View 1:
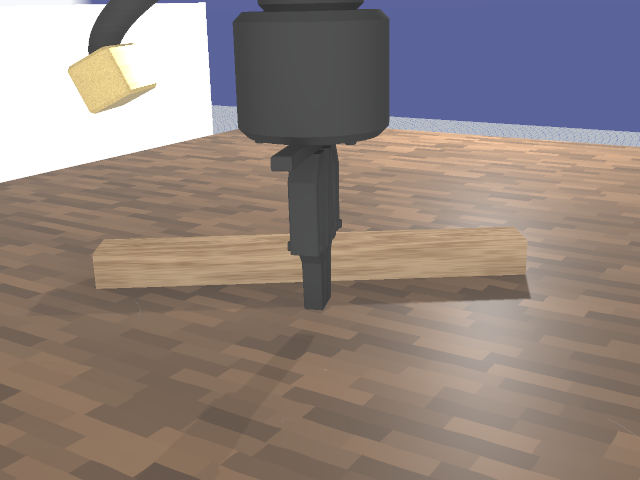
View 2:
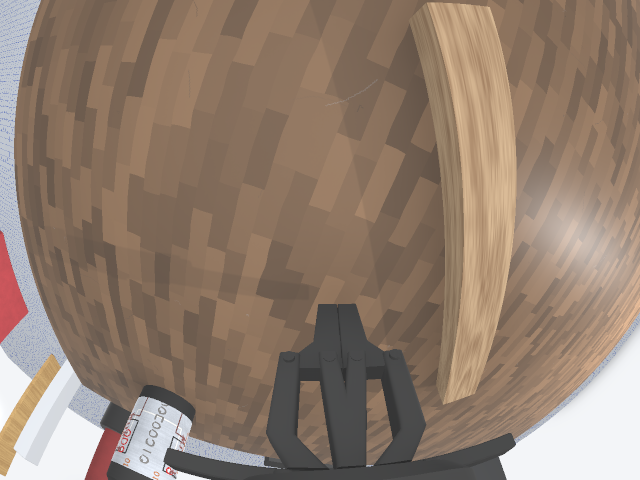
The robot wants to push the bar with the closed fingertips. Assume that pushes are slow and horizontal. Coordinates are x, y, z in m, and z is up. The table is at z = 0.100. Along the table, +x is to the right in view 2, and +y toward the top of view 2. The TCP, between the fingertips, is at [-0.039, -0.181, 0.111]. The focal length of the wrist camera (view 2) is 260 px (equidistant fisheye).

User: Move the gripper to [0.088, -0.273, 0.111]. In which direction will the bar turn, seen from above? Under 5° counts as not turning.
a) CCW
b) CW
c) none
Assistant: a

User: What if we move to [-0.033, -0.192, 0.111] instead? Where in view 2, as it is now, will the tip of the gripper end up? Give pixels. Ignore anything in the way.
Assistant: [348, 326]

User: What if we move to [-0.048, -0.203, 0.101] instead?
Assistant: [318, 327]
